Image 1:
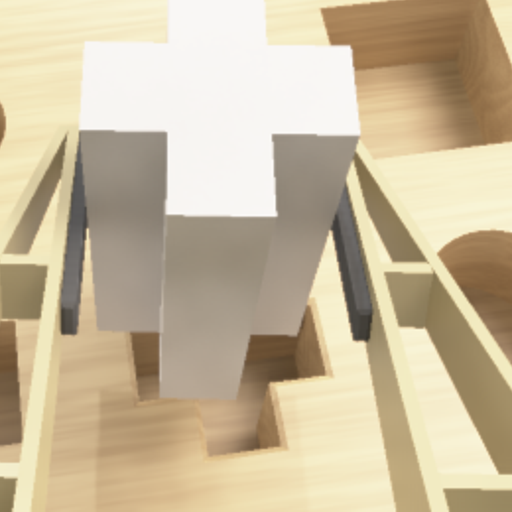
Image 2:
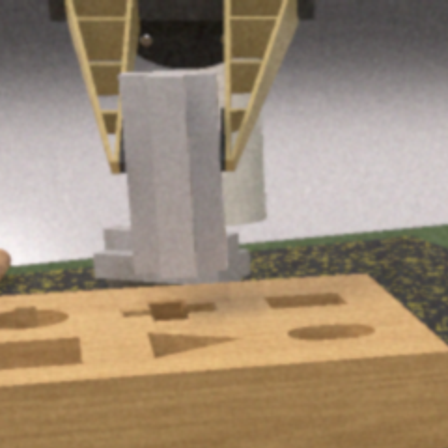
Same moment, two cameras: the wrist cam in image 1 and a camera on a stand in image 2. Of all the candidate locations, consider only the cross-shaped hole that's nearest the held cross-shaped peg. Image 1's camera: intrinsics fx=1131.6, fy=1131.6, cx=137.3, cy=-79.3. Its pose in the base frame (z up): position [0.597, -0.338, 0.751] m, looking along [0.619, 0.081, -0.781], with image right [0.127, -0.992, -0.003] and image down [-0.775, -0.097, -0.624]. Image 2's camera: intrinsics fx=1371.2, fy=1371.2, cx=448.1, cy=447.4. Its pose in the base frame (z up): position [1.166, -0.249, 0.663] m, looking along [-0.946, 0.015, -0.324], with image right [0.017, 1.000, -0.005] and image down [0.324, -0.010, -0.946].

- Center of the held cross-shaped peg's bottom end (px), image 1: (196, 296)
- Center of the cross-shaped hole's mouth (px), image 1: (227, 350)
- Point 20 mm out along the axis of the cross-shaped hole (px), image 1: (234, 310)
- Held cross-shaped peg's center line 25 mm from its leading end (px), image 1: (202, 236)
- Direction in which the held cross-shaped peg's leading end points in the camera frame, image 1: [0.00, 0.62, 0.78]
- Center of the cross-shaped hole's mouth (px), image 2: (168, 309)
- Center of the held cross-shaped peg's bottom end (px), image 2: (181, 268)
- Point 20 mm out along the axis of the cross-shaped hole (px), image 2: (164, 256)
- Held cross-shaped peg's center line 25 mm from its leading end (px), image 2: (176, 200)
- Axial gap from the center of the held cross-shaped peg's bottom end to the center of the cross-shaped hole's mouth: 16.0 mm
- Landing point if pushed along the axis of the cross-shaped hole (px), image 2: (184, 311)
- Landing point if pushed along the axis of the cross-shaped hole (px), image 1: (193, 329)

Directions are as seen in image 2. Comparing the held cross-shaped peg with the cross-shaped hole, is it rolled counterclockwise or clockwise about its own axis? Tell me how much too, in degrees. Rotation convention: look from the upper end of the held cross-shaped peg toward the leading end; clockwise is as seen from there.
Clockwise, 9°

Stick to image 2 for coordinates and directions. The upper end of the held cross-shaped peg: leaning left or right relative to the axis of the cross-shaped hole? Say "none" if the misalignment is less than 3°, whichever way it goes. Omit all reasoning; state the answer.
none

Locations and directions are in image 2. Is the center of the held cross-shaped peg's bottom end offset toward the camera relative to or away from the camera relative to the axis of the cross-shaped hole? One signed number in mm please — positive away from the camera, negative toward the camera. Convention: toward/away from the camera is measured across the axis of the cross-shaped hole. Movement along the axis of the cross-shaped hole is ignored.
-4.1

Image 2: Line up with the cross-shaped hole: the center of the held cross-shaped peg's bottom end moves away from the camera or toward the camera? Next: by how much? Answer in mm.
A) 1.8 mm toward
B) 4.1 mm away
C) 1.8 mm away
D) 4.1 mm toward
B

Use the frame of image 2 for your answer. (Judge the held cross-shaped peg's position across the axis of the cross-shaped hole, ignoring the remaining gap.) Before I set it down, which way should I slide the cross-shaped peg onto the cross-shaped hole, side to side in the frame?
Left

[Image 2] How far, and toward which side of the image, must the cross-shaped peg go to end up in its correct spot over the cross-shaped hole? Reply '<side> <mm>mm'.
left 5.7mm

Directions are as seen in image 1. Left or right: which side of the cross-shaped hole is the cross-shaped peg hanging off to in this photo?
left

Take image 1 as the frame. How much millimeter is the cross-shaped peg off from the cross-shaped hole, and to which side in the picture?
6.5 mm to the left
